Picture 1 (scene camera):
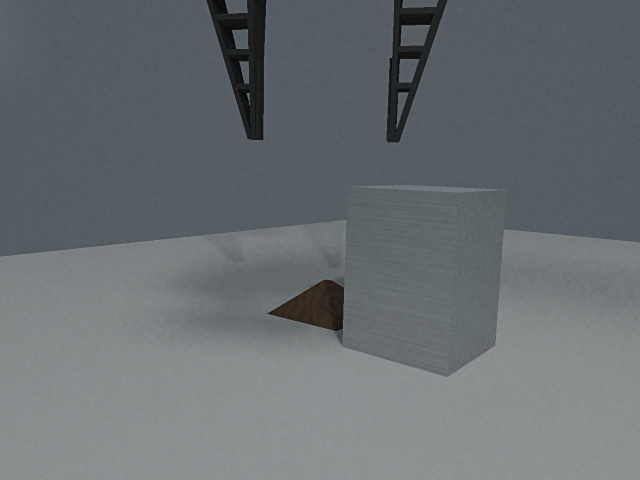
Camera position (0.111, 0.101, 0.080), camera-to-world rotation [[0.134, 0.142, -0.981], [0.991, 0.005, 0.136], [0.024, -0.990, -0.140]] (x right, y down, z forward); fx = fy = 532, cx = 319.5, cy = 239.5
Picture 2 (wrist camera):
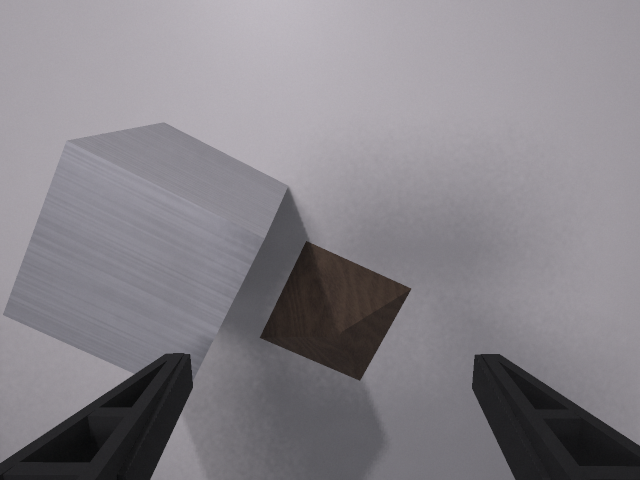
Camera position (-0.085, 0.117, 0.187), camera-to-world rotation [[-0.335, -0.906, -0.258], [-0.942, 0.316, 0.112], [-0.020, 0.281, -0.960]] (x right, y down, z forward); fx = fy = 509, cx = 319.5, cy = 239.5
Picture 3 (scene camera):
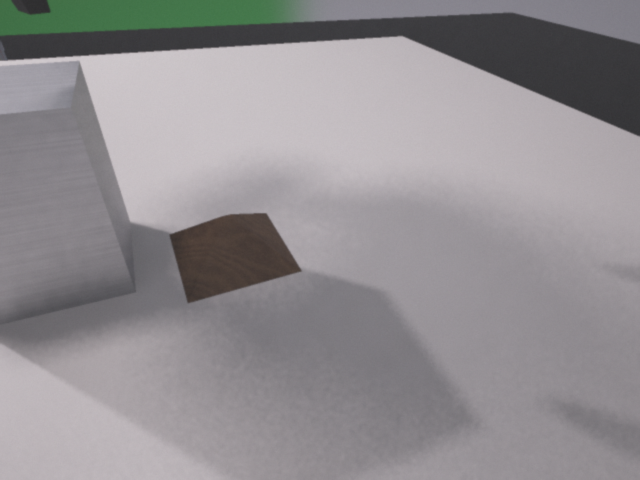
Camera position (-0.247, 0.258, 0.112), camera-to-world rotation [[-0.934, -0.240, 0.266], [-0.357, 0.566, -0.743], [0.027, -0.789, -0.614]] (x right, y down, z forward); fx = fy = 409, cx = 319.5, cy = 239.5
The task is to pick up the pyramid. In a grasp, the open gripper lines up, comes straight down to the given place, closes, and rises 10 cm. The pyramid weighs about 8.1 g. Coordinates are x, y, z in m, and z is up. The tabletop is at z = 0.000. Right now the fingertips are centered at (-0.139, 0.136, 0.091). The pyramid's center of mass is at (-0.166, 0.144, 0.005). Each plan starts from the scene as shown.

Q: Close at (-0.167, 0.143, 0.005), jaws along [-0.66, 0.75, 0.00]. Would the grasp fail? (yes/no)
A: yes

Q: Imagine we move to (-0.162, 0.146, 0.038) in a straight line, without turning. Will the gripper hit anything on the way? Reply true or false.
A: true
